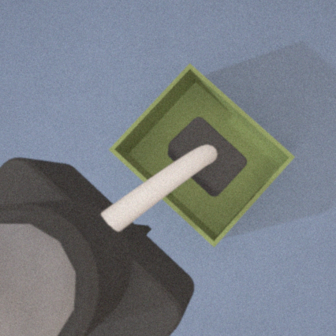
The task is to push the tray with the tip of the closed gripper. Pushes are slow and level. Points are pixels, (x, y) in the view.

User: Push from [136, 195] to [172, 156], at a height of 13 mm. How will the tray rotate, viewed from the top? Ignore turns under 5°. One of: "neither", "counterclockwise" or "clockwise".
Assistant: clockwise
